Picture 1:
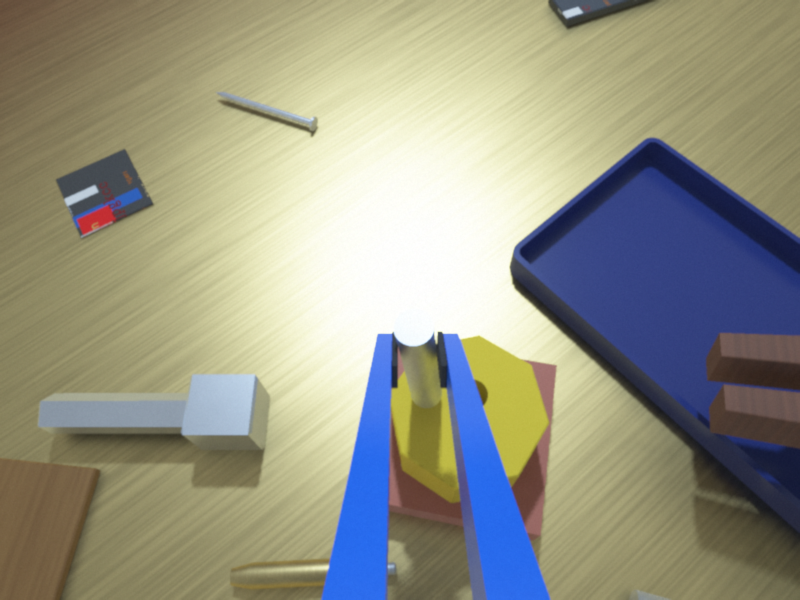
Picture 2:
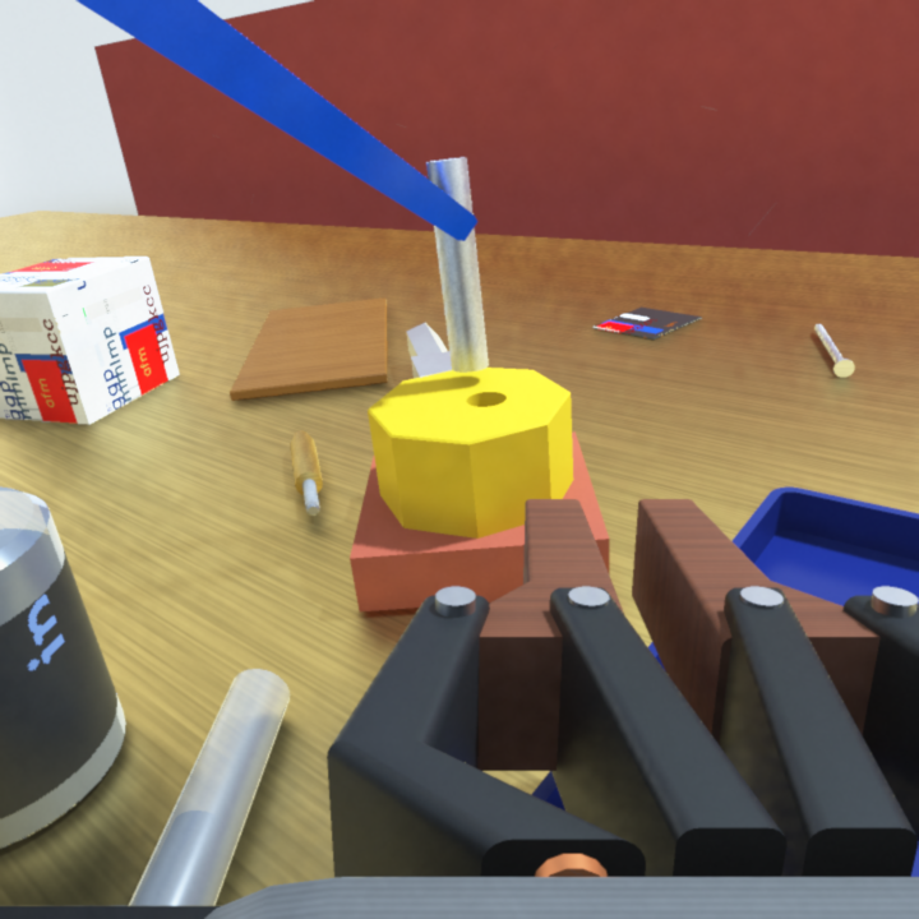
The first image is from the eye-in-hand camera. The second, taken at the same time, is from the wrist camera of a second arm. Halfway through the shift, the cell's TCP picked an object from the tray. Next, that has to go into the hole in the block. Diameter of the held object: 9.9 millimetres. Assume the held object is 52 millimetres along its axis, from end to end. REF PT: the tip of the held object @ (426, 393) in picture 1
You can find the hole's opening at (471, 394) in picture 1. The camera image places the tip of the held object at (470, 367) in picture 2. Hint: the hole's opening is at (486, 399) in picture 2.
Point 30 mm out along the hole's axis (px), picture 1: (479, 360)
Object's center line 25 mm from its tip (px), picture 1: (421, 365)
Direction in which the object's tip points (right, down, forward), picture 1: [0.10, 0.44, 0.89]
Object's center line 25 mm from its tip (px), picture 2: (459, 272)
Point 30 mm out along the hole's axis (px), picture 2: (476, 281)
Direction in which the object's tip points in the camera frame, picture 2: [0.12, 0.92, 0.38]
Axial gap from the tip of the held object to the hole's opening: 3.9 mm
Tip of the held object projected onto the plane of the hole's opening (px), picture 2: (471, 380)
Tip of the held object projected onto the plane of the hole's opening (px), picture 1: (426, 396)
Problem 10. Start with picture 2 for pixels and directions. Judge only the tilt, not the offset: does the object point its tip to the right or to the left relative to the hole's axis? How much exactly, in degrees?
1° right
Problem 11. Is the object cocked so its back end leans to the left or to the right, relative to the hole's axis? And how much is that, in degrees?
1° left
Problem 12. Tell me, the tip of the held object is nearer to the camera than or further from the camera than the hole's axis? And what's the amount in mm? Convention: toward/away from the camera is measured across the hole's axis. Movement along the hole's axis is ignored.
14.3 mm further
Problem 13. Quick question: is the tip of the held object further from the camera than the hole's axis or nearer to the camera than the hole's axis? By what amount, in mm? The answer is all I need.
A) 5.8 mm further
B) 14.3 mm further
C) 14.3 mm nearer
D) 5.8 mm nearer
B
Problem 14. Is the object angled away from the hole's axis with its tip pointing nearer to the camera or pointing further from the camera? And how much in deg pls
4° nearer
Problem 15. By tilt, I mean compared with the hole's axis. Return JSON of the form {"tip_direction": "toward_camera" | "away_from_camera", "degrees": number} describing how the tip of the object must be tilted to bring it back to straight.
{"tip_direction": "away_from_camera", "degrees": 4}
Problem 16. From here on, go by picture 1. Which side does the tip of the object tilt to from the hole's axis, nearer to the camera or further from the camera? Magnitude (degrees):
1° further
